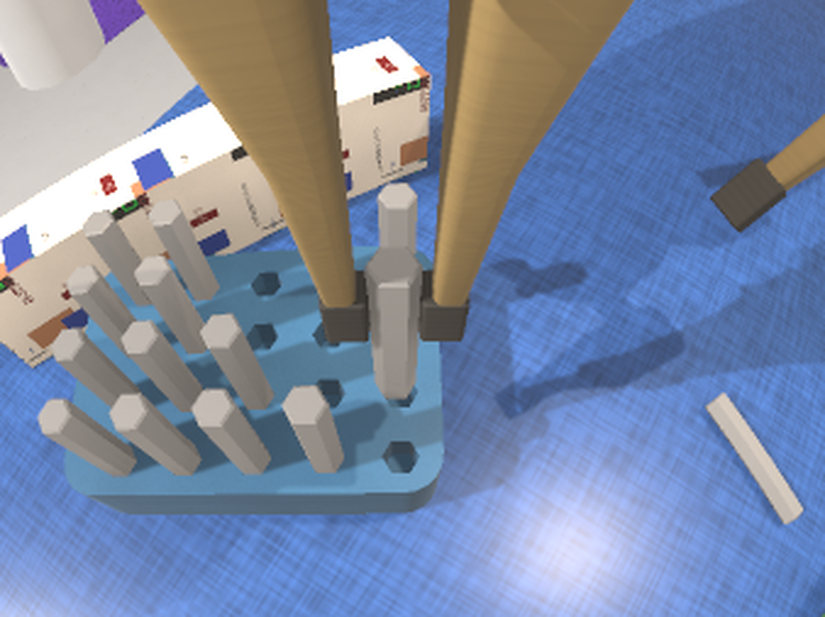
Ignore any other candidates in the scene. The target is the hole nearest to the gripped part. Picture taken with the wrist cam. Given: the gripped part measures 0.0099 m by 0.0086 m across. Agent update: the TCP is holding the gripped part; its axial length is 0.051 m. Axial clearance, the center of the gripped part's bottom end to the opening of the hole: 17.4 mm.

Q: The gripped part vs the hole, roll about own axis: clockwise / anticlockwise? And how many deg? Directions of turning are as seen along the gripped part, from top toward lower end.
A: 0°
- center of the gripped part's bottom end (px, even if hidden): [395, 383]
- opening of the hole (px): [399, 392]
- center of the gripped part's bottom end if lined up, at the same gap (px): [400, 365]
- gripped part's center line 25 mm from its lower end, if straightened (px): [394, 335]
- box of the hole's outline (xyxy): [382, 377, 417, 407]
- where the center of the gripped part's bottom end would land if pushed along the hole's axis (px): [395, 409]
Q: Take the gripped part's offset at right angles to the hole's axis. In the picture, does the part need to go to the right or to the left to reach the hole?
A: It needs to go to the right.
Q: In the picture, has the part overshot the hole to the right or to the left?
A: It has overshot to the left.
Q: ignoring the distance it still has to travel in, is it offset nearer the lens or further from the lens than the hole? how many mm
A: nearer the lens, 5 mm
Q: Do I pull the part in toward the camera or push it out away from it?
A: Push it out away from the camera, 5 mm.
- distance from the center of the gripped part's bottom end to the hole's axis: 5 mm
